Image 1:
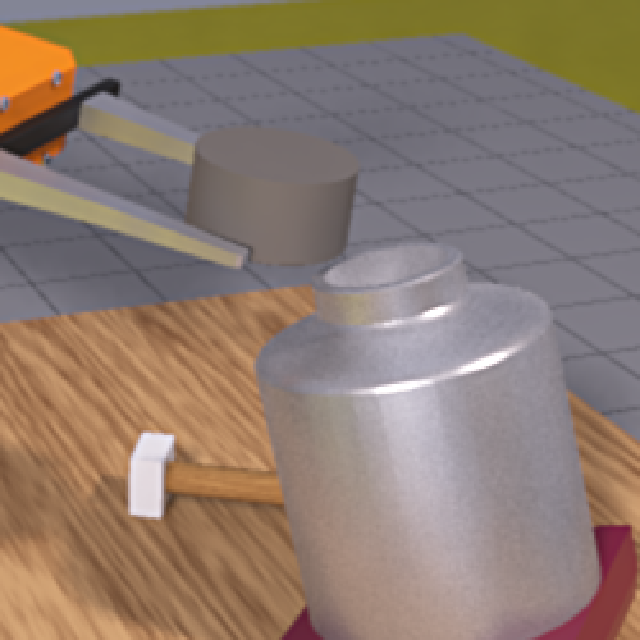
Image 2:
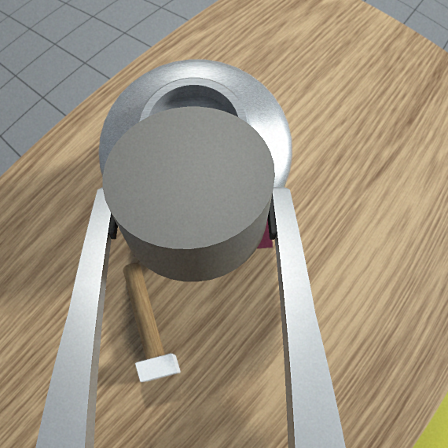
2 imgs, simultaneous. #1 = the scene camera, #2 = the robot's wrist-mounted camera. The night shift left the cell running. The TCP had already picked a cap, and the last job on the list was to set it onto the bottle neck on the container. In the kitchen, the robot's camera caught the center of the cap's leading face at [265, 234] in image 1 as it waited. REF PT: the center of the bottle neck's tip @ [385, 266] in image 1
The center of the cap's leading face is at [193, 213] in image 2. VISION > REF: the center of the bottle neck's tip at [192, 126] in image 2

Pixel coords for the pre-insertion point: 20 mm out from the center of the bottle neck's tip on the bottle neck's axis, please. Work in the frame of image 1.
[372, 205]

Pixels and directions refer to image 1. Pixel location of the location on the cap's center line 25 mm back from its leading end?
[276, 160]

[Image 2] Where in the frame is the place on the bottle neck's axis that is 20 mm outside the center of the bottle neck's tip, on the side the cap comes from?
[190, 106]

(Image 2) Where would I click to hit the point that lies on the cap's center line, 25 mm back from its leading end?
[188, 173]

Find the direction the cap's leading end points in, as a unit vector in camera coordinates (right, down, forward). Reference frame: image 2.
[0.05, 0.49, 0.87]

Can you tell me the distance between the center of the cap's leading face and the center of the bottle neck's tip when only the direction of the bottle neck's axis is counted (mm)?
13.9 mm

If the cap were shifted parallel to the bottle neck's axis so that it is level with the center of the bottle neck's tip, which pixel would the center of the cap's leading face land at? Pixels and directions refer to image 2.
[195, 218]

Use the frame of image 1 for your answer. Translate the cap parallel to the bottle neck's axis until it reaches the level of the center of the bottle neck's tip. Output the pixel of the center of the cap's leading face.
[274, 274]

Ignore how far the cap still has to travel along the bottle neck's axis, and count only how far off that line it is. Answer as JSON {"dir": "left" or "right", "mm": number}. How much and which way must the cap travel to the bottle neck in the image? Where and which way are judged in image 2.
{"dir": "left", "mm": 1.1}

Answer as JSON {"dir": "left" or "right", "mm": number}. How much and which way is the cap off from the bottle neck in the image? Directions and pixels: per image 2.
{"dir": "right", "mm": 1.1}

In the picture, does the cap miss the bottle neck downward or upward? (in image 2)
It misses downward in the picture.

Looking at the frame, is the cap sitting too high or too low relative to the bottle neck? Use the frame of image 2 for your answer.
Too low

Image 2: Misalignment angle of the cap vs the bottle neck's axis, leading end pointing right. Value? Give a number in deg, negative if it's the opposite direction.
2

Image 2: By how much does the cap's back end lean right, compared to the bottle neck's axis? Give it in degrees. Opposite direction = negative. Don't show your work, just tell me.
-2

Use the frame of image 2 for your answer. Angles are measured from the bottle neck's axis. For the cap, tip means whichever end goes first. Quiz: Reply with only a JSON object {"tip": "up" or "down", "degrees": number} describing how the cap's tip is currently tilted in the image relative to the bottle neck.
{"tip": "down", "degrees": 21}

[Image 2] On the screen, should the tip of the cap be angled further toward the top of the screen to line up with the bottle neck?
Yes
